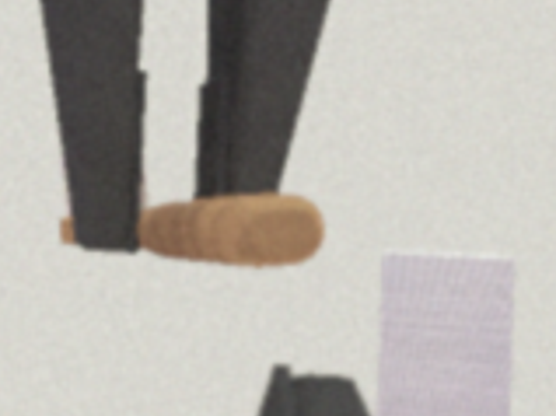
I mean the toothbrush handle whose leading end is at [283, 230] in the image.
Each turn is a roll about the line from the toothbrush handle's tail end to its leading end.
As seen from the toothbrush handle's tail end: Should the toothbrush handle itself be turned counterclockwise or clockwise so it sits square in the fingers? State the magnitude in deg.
counterclockwise, 8°
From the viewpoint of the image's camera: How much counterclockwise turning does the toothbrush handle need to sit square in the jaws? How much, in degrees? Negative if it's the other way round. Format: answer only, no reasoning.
-8
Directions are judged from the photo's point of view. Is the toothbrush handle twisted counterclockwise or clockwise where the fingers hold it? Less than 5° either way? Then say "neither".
counterclockwise
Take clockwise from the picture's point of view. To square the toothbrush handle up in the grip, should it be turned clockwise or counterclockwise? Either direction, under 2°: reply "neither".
clockwise
